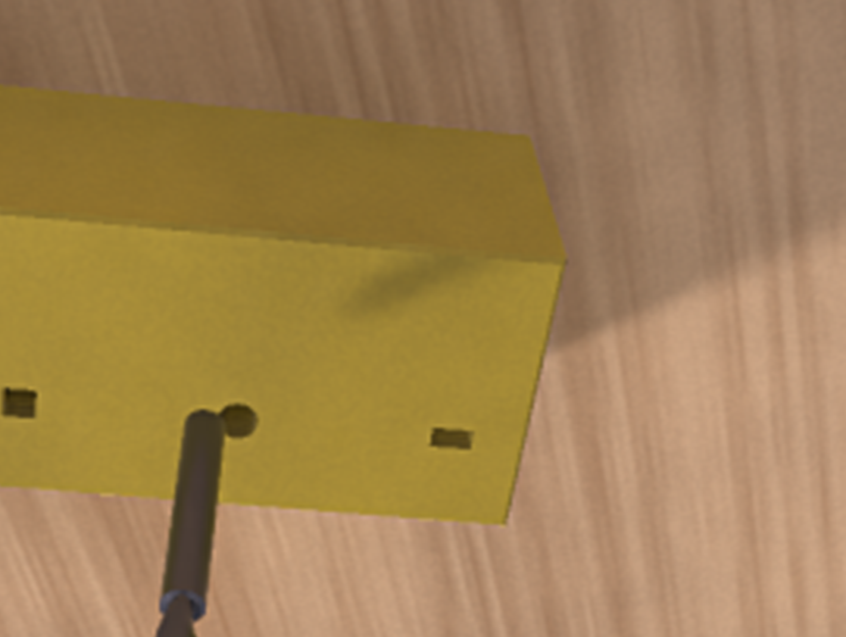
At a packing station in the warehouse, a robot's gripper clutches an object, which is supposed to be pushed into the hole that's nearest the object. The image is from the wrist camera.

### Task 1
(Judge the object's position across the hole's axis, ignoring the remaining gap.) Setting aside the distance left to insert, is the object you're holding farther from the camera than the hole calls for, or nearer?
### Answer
Nearer
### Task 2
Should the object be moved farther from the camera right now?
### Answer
Yes
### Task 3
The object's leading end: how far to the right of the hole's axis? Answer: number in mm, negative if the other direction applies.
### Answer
-3.5
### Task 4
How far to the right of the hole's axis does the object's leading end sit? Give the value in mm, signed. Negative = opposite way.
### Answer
-3.5
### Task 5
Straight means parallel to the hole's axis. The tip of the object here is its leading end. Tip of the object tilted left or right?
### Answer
Right
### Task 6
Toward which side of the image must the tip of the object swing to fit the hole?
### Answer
Left
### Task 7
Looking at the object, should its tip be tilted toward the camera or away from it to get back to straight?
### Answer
away
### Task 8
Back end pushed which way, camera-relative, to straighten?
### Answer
Toward the camera.
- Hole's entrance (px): (237, 421)
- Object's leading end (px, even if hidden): (205, 423)
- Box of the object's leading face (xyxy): [188, 410, 222, 437]
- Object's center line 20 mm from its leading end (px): (189, 551)
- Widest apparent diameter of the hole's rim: 42 px
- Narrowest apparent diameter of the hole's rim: 35 px
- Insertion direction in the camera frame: [-0.01, -0.60, 0.80]
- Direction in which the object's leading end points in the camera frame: [0.04, -0.65, 0.75]
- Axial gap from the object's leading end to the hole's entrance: 9.6 mm
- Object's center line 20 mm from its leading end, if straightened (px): (200, 539)
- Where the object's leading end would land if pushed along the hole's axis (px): (207, 375)
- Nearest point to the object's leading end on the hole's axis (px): (236, 470)
